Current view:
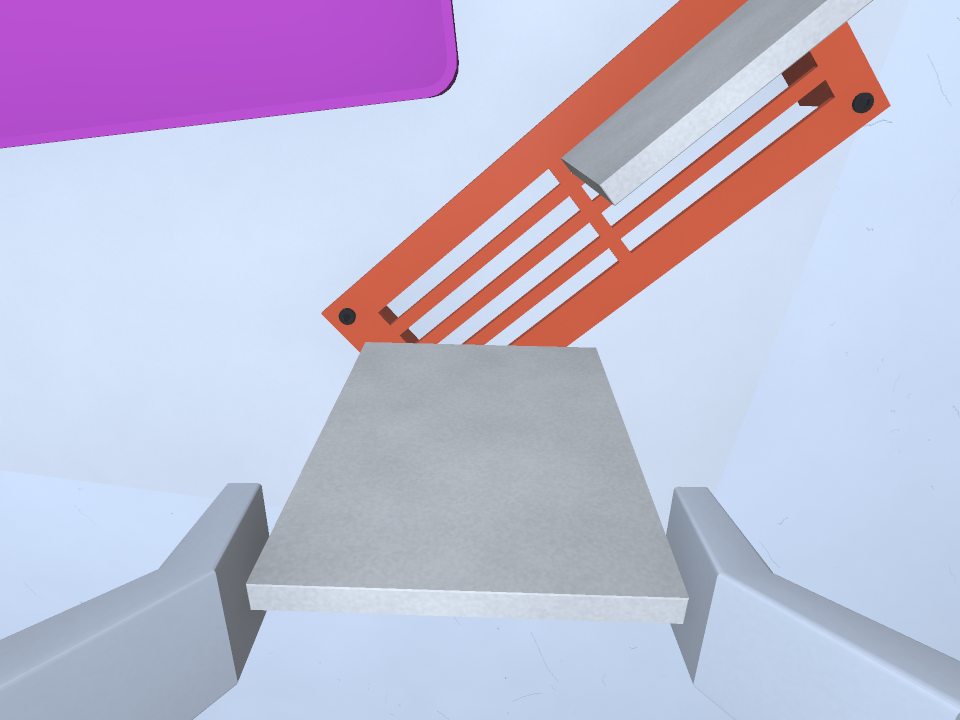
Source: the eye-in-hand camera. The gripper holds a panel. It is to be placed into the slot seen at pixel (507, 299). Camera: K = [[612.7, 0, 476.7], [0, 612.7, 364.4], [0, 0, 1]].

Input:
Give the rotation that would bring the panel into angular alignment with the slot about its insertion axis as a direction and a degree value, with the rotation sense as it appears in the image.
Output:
anticlockwise 41 deg
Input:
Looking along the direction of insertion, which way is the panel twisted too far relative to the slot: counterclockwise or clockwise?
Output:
clockwise
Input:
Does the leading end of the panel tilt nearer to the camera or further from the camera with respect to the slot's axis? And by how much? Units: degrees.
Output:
nearer, 1°
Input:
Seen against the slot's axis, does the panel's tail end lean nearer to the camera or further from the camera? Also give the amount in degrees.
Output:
further, 1°
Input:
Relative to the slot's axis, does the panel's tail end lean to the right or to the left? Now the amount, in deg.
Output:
left, 2°
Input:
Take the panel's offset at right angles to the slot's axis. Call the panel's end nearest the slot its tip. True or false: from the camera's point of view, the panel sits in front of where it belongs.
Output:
False
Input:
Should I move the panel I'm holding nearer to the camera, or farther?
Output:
I should move it nearer.
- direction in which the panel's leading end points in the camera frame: [0.03, -0.42, 0.91]
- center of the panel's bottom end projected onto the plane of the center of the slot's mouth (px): (479, 331)
